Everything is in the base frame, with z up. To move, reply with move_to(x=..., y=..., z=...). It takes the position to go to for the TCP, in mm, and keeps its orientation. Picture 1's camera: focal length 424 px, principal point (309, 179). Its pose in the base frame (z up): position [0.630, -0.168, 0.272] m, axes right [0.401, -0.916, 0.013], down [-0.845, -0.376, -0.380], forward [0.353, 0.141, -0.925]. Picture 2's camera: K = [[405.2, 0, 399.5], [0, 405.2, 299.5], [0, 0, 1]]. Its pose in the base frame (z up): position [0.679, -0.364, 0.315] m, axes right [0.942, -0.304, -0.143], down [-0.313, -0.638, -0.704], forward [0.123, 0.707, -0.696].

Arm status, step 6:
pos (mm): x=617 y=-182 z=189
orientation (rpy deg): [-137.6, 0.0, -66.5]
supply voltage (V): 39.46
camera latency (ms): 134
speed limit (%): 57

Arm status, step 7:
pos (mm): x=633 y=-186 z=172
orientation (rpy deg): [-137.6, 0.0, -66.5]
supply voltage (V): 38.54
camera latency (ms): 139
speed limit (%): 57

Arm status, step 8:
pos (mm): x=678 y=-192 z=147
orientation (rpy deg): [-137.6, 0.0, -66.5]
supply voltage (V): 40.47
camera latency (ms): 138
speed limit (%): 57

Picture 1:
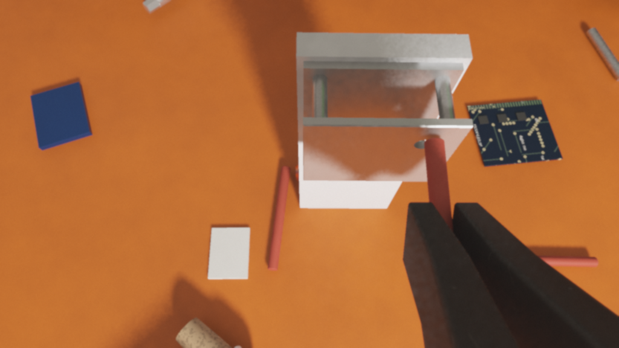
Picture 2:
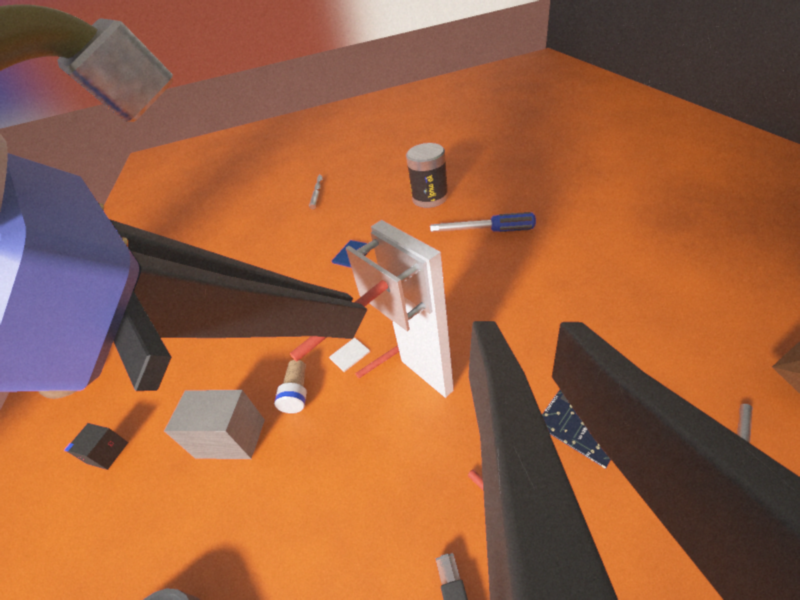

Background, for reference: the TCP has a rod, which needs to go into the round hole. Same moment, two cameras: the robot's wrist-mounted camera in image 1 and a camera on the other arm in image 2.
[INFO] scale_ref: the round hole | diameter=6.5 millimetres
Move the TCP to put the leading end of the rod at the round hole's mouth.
move_to(x=679, y=-190, z=141)
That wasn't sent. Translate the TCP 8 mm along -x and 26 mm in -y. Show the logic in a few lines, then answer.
Now at x=678 y=-192 z=147
Move by x=-8 y=-26 z=0
x: 678 - 8 = 670
y: -192 - 26 = -218
z: 147 + 0 = 147
Answer: move_to(x=670, y=-218, z=147)
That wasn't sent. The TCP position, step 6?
x=617 y=-182 z=189
